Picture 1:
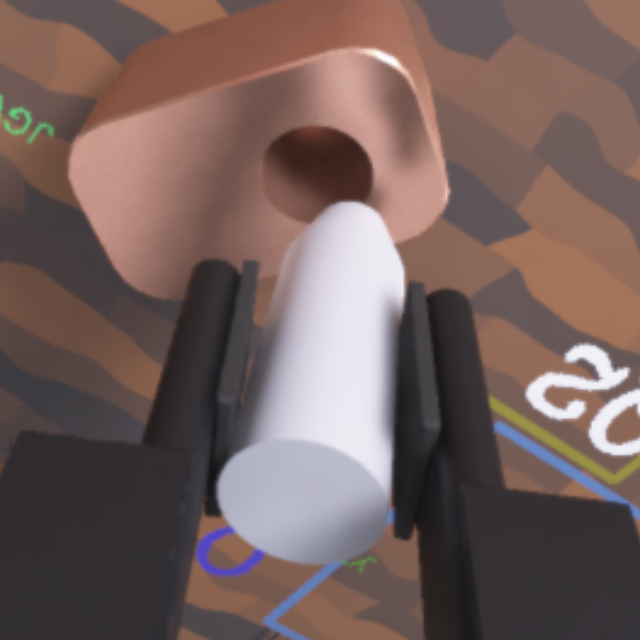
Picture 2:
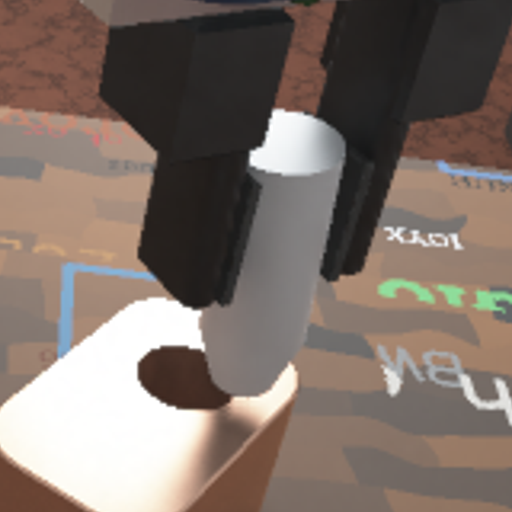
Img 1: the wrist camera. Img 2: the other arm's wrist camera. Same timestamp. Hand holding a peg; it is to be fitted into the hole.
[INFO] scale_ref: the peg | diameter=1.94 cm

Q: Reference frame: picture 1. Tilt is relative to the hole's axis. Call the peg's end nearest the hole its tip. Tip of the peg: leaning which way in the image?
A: Right
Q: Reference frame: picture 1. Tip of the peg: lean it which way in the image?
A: Left
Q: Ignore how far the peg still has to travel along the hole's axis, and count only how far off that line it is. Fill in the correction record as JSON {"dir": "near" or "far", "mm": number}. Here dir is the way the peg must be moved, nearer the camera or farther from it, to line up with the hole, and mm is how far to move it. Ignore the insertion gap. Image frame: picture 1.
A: {"dir": "near", "mm": 8}
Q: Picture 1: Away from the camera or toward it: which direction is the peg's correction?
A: Toward the camera.
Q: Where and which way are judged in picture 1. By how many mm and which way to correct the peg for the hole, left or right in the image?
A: 6 mm left
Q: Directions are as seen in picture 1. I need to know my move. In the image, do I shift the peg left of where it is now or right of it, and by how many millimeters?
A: Left of it, 6 mm
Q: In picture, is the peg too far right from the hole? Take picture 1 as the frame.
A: Yes
